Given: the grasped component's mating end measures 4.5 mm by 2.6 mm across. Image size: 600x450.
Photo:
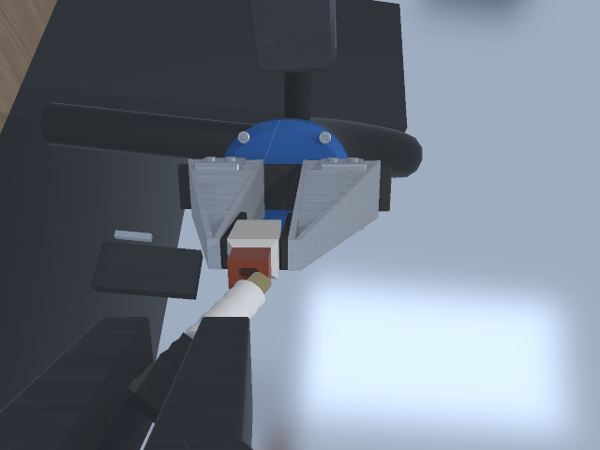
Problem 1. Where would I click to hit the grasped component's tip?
(262, 279)
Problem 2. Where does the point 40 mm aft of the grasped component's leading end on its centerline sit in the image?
(146, 405)
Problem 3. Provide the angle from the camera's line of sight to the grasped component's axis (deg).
32°
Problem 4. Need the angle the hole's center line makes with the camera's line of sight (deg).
23°
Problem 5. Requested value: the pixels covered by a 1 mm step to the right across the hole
4.7
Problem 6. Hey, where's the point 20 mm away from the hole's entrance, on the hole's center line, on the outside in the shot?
(234, 319)
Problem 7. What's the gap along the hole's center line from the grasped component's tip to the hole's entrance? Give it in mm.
3 mm
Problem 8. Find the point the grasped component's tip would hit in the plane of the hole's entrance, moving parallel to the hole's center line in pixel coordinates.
(263, 275)
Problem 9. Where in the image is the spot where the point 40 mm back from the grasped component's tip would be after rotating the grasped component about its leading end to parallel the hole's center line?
(233, 409)
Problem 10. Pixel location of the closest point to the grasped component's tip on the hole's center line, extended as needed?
(246, 279)
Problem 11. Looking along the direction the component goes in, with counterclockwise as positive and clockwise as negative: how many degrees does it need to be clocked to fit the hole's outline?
31°
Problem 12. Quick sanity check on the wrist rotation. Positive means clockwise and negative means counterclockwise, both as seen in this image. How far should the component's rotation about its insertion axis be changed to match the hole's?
-31°
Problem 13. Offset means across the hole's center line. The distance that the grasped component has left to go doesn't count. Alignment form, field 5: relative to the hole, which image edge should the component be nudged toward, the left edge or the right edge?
Left edge
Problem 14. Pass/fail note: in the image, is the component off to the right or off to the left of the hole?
Off to the right
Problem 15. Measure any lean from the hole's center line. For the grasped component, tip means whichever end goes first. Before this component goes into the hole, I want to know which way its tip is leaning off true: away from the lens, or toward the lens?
Toward the lens
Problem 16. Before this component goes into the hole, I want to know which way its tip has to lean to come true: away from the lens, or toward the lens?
Away from the lens
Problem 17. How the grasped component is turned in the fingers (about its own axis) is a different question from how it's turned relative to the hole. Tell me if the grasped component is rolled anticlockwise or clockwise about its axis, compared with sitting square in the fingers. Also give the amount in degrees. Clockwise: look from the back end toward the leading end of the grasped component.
clockwise, 31°
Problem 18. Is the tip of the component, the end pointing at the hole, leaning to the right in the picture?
Yes
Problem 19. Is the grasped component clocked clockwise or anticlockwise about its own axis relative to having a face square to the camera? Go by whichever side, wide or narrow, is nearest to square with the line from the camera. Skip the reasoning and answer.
anticlockwise
